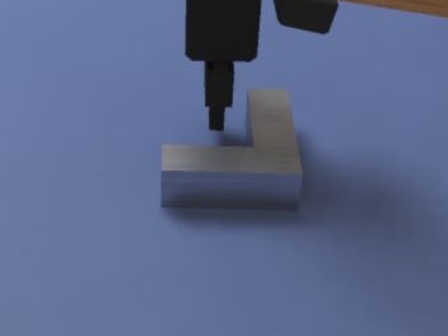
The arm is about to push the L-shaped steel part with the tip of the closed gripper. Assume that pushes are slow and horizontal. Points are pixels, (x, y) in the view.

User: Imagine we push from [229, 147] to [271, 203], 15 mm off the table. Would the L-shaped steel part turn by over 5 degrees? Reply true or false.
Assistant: true
